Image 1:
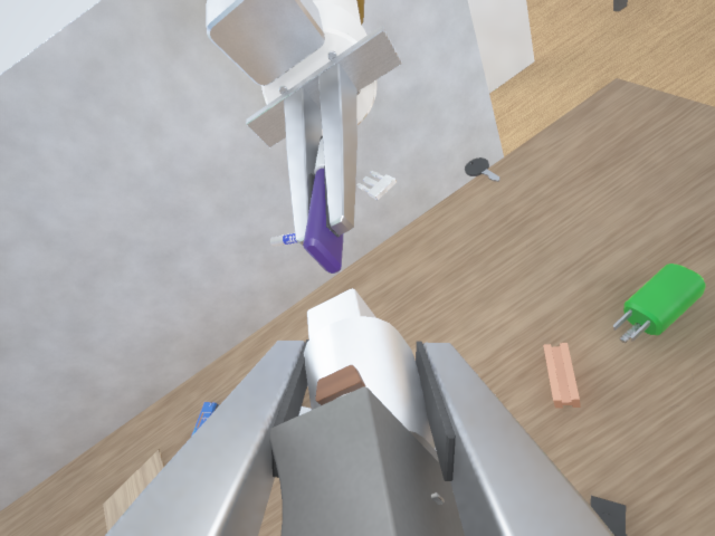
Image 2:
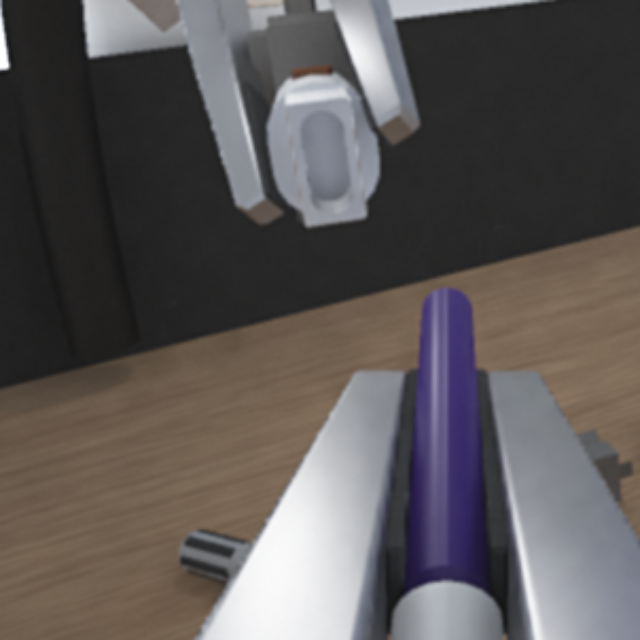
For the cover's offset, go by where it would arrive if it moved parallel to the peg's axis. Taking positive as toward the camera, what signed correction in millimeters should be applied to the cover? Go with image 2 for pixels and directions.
-6 mm
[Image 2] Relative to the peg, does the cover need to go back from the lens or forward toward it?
Back from the lens, 6 mm.
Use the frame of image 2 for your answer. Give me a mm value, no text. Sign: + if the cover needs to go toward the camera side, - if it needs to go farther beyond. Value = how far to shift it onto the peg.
-6
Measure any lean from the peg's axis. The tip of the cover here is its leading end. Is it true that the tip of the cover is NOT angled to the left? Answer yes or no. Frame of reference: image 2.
yes
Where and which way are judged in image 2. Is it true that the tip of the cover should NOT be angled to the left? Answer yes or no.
no
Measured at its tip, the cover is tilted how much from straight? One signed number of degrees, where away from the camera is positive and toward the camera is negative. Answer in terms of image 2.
-3°
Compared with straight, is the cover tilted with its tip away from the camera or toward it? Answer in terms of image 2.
It's tilted with its tip toward the camera.
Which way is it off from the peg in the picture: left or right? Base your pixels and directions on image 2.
Left
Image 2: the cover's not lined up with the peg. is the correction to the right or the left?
to the right
